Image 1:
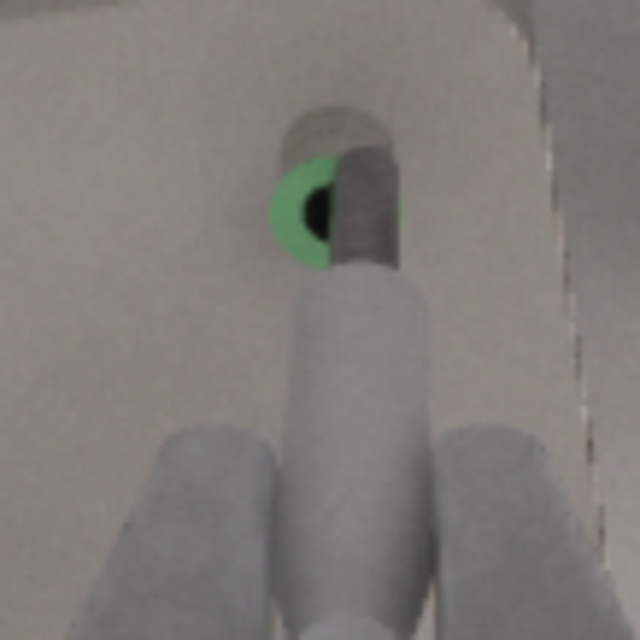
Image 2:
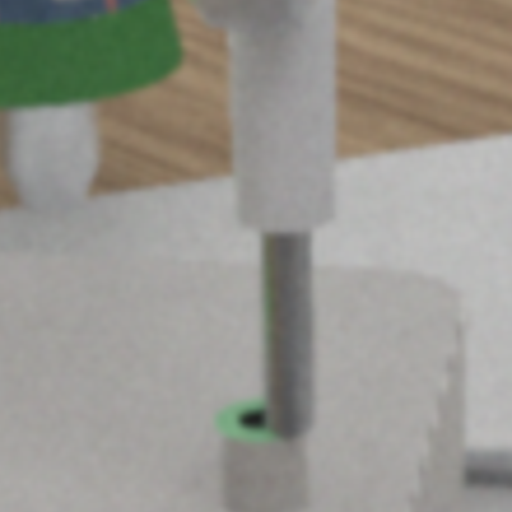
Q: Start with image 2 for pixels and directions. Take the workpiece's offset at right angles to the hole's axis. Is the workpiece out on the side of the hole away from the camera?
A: No

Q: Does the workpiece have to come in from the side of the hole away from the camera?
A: No

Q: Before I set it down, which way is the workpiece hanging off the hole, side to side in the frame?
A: Right

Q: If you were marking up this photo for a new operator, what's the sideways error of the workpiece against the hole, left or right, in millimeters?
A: Right, 2.1 mm

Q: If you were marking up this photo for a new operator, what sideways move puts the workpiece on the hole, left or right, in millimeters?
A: Left, 2.1 mm
